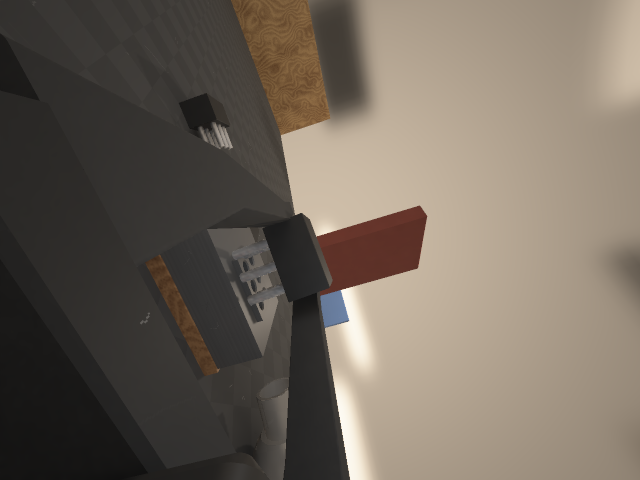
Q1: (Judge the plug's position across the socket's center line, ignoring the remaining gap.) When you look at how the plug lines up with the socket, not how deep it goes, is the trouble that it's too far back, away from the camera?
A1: No
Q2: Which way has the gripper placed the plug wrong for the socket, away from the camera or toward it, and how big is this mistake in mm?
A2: Toward the camera, 18.4 mm.
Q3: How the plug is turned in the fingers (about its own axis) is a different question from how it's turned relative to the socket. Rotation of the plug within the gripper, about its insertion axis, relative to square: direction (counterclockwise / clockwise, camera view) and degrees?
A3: clockwise, 18.9°
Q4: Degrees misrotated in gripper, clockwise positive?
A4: +18.9°
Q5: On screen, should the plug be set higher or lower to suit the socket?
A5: lower
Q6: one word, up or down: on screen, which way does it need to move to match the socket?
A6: down
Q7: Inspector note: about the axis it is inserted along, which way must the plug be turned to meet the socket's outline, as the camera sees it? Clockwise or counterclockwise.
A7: counterclockwise
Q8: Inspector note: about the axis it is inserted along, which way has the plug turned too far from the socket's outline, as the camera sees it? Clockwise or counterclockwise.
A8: clockwise
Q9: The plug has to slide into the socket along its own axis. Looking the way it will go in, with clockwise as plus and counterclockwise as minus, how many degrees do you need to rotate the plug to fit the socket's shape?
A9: -18.9°
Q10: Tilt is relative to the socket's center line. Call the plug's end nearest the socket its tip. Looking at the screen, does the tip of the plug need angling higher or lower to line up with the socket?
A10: Higher
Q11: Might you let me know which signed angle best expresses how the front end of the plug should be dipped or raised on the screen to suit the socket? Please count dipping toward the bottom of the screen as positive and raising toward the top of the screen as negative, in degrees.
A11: -4.1°
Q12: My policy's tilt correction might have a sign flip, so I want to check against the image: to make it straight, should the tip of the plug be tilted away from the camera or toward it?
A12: The tip should be tilted toward the camera.
